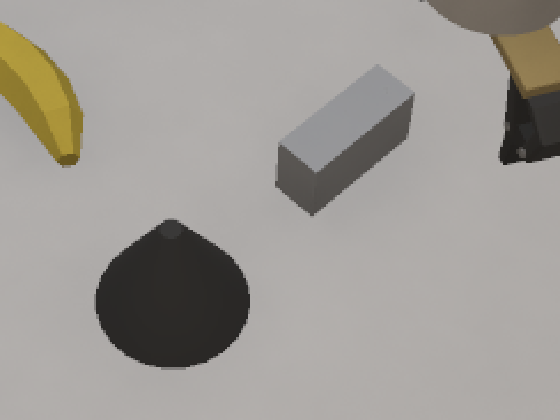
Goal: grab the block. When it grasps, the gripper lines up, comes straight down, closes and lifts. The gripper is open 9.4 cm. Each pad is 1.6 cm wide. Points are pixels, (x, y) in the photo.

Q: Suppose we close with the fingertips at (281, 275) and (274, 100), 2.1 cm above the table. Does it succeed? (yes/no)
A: no
